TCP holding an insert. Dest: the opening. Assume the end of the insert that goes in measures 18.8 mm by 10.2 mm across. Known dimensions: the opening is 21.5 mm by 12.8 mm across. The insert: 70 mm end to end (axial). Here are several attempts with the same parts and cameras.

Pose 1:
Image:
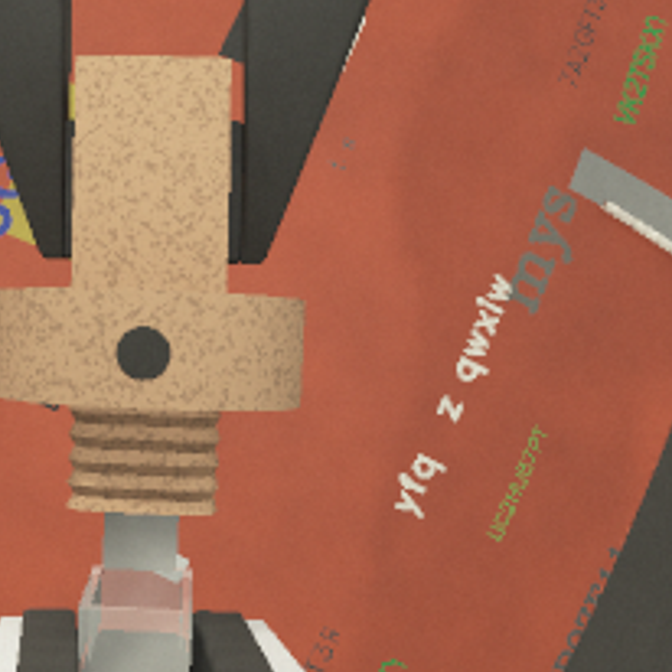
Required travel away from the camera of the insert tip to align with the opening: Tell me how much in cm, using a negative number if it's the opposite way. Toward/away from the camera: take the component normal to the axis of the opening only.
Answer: 0.01
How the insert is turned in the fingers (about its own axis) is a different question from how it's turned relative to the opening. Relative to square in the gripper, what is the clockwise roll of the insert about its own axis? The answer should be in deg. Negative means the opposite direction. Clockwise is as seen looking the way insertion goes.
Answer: -2
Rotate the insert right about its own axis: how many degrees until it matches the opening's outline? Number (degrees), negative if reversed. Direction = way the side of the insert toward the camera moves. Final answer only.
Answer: 0
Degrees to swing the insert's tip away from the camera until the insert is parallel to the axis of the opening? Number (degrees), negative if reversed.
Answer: 0
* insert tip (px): (141, 555)
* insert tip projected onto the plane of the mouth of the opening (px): (140, 587)
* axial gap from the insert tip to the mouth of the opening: 0.49 cm

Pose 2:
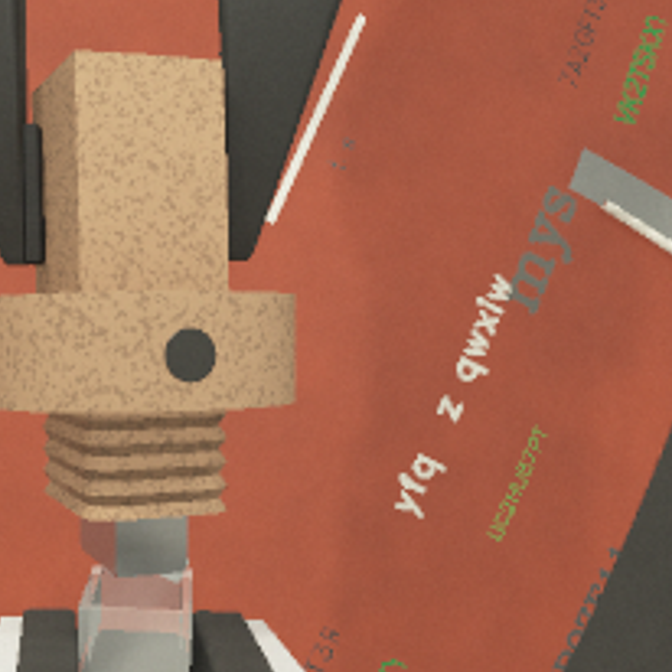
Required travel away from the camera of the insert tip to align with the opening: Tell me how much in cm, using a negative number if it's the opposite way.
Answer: 0.22
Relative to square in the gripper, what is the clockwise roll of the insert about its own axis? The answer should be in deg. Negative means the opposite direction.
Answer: -23
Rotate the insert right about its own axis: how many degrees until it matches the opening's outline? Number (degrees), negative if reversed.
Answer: -21
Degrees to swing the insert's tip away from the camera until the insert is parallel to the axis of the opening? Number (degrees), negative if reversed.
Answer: 0
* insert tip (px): (130, 560)
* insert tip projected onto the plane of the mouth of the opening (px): (129, 590)
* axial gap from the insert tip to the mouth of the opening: 0.45 cm

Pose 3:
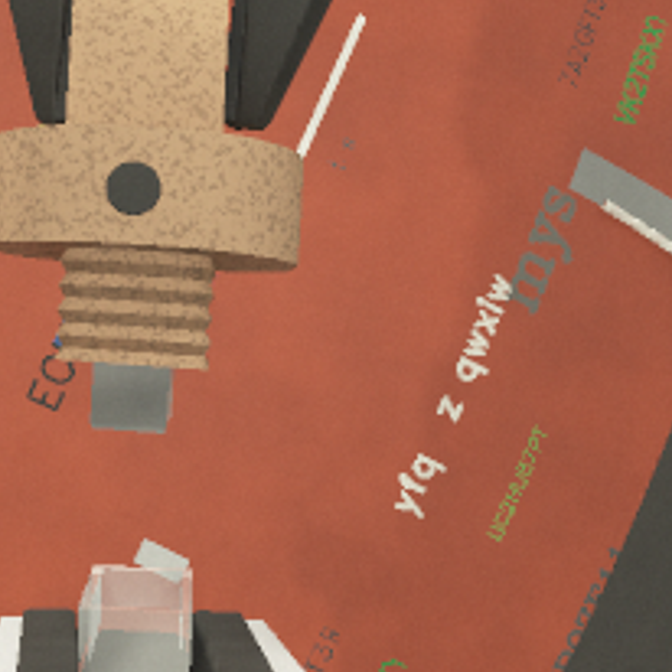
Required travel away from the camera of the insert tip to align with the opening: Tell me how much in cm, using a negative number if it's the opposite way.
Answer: 0.17
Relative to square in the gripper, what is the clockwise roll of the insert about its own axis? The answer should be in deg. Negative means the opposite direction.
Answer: -24
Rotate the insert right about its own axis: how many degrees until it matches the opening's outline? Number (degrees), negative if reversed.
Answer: 2
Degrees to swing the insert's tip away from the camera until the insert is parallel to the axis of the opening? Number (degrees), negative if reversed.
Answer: 0
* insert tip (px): (132, 424)
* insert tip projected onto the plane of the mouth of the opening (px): (127, 589)
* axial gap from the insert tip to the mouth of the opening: 2.44 cm

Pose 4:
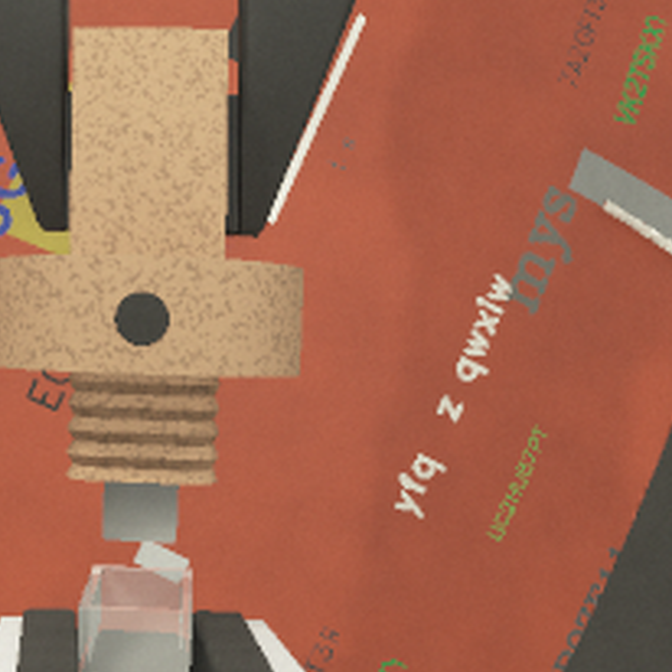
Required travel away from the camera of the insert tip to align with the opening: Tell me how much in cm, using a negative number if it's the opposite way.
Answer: 0.00
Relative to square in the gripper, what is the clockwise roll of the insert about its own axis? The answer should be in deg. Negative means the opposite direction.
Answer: 0
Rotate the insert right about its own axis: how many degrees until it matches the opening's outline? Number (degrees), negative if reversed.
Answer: 0
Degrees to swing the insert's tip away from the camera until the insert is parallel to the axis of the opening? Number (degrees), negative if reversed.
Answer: 0
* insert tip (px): (141, 528)
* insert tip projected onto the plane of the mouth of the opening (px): (139, 587)
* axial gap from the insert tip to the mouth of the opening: 0.89 cm

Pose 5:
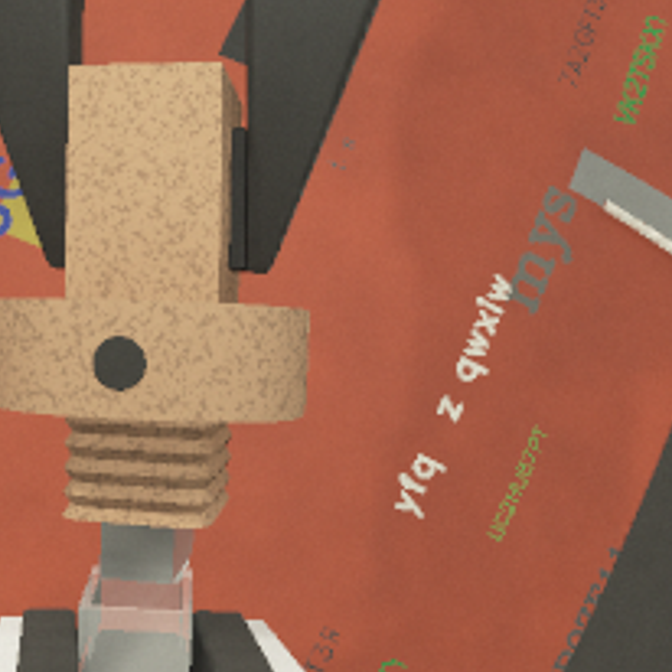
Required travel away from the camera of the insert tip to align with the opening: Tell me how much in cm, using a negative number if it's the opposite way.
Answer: 0.13
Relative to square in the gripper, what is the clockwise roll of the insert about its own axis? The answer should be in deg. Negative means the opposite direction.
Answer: 0
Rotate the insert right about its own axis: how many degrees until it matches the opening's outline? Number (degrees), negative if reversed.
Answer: 9
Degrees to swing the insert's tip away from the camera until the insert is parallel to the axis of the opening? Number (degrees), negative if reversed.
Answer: 0
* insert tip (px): (148, 566)
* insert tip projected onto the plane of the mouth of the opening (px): (147, 590)
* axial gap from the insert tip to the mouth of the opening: 0.36 cm
